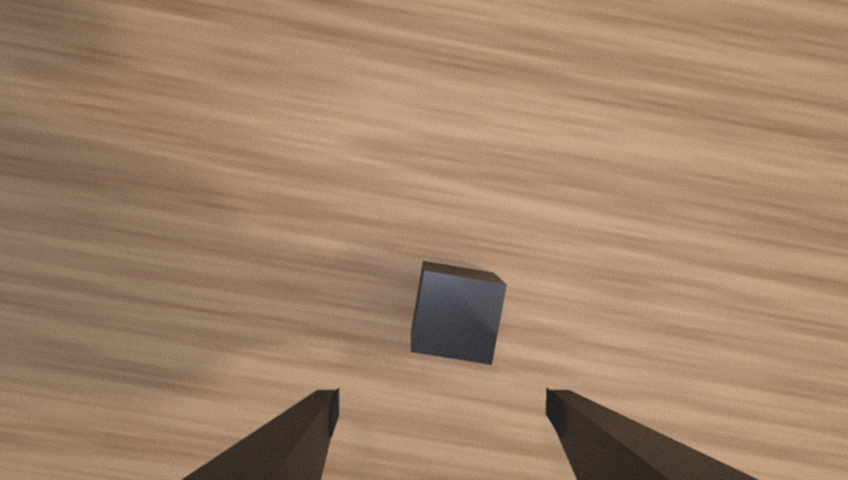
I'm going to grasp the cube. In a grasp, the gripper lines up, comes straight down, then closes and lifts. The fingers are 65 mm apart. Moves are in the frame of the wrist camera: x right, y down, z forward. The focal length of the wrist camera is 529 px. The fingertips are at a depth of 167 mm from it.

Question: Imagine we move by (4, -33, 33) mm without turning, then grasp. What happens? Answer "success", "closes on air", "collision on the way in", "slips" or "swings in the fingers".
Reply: success

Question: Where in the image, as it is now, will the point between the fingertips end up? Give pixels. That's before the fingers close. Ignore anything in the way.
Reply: (449, 285)

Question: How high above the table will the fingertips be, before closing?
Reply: 21 mm
